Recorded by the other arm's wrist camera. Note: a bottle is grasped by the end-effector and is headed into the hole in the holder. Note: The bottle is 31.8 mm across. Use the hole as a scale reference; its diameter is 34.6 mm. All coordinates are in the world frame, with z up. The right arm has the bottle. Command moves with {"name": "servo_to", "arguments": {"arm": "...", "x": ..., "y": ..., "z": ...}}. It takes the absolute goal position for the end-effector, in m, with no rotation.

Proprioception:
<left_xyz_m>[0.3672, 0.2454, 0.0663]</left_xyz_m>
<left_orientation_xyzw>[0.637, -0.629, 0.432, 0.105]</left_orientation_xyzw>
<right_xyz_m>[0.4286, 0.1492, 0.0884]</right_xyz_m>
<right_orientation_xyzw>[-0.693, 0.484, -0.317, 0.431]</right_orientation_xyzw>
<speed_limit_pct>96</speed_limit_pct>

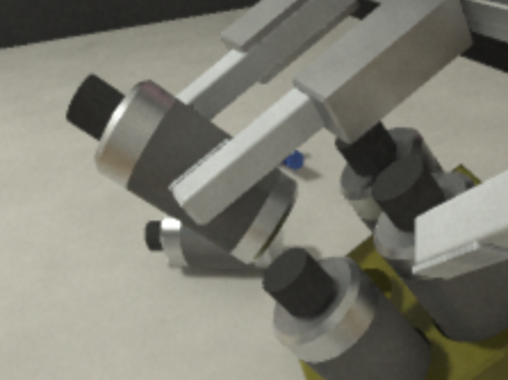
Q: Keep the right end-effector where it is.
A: {"name": "servo_to", "arguments": {"arm": "right", "x": 0.4286, "y": 0.1492, "z": 0.0884}}
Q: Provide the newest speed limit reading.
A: 96%
